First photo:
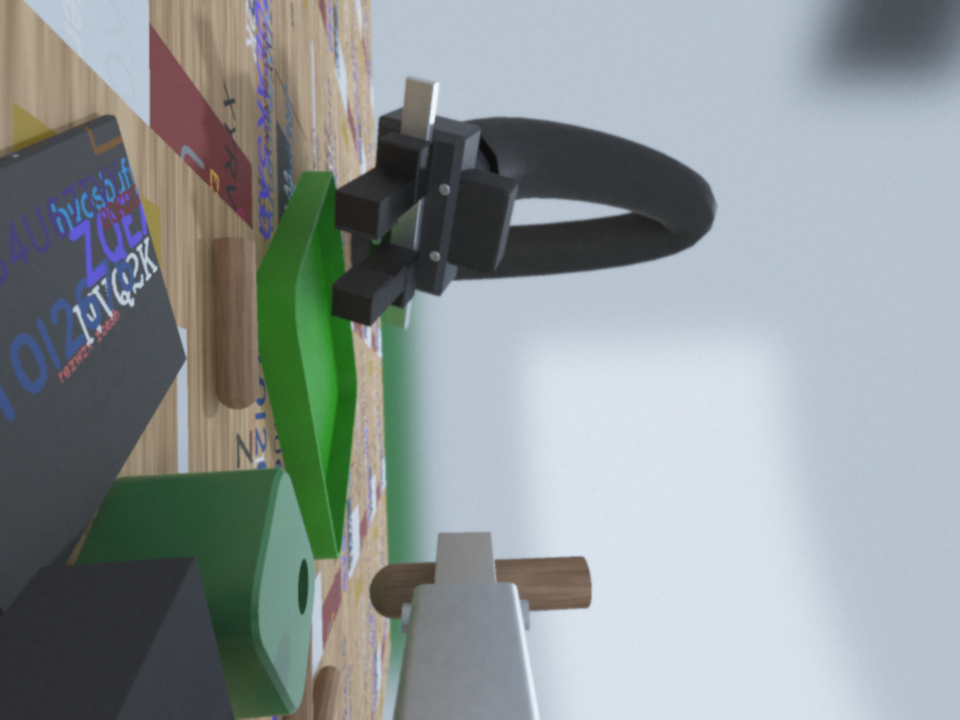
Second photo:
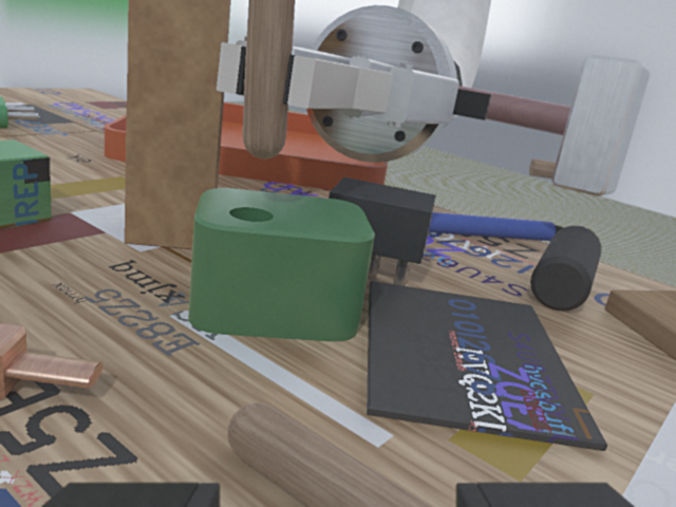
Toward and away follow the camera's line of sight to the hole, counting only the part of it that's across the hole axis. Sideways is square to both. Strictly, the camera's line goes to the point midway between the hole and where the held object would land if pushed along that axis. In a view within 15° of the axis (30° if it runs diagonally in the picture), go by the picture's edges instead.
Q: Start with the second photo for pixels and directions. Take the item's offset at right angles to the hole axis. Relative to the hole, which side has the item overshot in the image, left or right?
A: Right
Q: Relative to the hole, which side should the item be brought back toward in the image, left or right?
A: Left
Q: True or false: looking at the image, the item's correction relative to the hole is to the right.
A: False
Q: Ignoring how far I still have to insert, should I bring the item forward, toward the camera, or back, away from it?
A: I should bring it forward.
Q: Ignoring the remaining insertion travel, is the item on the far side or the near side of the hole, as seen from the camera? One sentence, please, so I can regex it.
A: It is on the far side.
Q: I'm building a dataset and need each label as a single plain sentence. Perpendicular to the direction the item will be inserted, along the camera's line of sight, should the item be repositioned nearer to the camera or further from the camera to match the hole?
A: It should be repositioned nearer to the camera.
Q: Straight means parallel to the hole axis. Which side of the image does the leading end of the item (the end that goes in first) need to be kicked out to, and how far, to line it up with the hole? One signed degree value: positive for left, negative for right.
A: 2°
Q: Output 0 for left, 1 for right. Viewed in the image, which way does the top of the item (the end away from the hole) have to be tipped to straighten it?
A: 1
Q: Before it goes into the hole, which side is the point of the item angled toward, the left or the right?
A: It's angled toward the right.
